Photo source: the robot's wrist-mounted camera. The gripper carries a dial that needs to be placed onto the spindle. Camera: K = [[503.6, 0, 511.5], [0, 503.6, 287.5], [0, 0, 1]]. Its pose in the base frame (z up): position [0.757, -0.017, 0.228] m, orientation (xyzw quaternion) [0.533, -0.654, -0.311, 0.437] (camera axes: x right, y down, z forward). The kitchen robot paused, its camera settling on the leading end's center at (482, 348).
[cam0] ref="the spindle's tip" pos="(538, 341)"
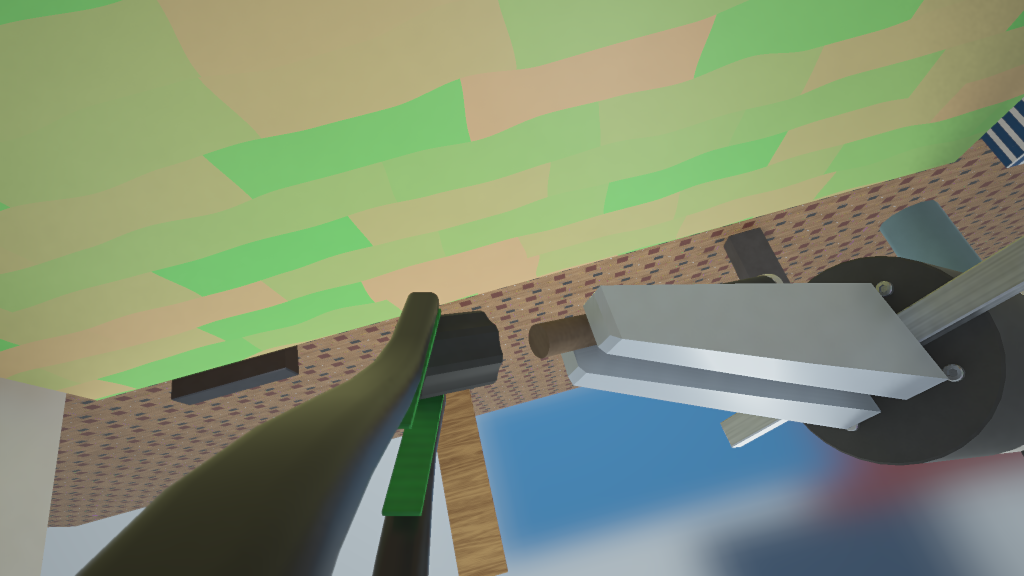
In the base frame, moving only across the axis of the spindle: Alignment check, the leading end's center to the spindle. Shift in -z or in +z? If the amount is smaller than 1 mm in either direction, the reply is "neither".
+z
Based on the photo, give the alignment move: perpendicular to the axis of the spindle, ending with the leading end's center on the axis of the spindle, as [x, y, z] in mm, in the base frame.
[7.8, -5.0, 4.1]
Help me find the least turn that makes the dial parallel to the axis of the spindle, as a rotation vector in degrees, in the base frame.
[1, -1, 3]
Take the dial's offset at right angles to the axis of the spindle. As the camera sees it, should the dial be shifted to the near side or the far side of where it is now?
the near side
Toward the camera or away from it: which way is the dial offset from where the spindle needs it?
Away
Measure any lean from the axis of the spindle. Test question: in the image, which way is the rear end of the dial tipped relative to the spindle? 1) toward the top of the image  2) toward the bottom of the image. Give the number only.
1
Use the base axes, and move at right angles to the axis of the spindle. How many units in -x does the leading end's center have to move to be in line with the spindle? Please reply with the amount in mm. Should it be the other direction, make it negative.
-7.8
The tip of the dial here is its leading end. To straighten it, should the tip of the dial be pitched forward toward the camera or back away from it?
The tip should be pitched forward toward the camera.
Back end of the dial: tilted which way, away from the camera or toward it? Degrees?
Toward the camera, 3°
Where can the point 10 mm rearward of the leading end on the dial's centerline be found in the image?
(441, 354)
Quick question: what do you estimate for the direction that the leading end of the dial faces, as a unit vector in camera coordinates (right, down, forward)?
[0.81, -0.07, 0.58]
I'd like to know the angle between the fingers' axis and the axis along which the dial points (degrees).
57 degrees
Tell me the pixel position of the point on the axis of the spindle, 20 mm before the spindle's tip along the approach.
(455, 360)
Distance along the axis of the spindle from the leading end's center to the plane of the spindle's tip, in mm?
8.2 mm
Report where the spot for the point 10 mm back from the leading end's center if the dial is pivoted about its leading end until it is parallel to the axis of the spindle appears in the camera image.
(441, 357)
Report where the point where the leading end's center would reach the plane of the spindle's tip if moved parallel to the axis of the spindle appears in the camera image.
(512, 341)
